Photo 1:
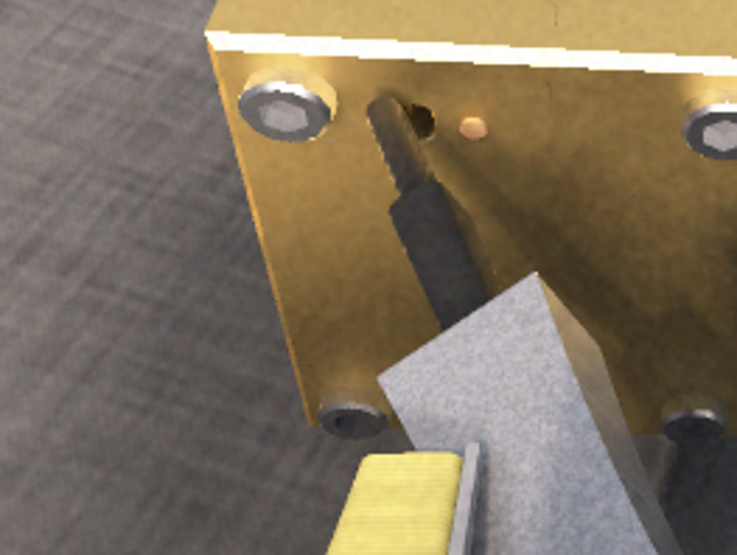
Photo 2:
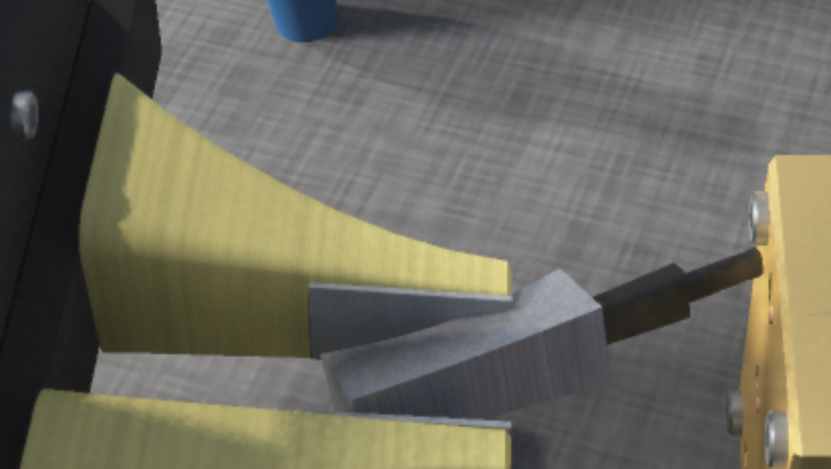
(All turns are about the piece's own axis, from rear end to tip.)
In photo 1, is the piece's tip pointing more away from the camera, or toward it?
Away

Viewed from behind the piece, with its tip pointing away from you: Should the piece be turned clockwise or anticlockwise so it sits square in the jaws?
Clockwise

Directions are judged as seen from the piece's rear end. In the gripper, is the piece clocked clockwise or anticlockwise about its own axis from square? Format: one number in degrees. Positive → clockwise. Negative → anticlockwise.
-23

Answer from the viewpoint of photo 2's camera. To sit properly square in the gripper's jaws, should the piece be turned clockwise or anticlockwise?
Clockwise
